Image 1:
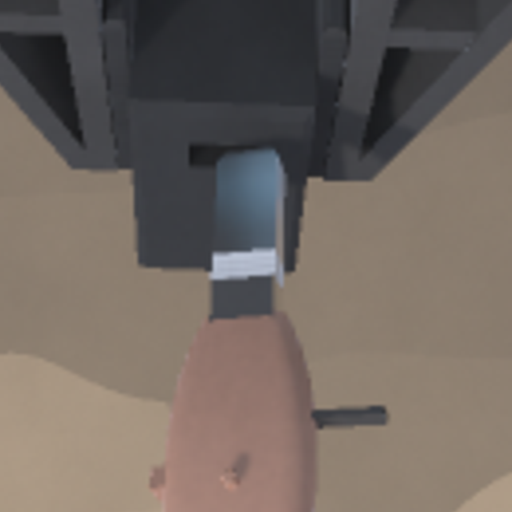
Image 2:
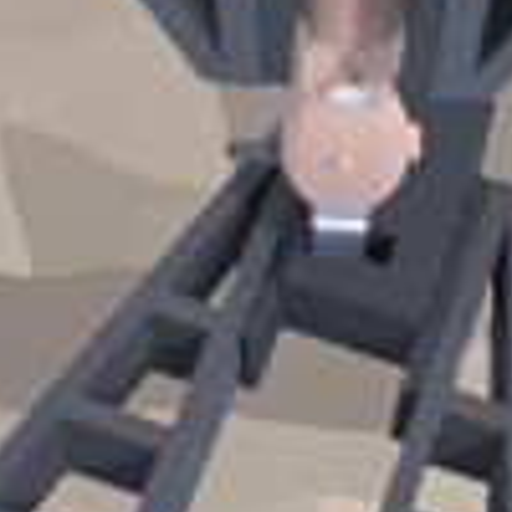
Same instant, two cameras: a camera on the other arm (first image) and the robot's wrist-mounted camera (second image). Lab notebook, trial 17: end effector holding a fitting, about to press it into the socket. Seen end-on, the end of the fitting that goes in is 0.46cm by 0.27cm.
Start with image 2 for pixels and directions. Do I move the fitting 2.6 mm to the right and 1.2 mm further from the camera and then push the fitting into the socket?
No. Turn the fitting 15° clockwise, as seen from its tail end. Then make that move, and push it straight in.
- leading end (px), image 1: (251, 158)
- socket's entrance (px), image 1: (222, 156)
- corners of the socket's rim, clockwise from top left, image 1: (189, 143), (256, 146), (254, 169), (189, 166)
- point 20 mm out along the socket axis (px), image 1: (210, 387)
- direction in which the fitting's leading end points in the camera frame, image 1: [0.06, -0.88, 0.48]
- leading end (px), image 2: (339, 248)
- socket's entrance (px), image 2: (367, 243)
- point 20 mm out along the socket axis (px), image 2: (375, 164)
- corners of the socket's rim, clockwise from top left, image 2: (347, 221), (397, 237), (387, 266), (337, 249)
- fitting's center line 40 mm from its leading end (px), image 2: (349, 67)
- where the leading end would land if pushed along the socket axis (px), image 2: (339, 253)
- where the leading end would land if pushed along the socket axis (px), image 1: (252, 144)
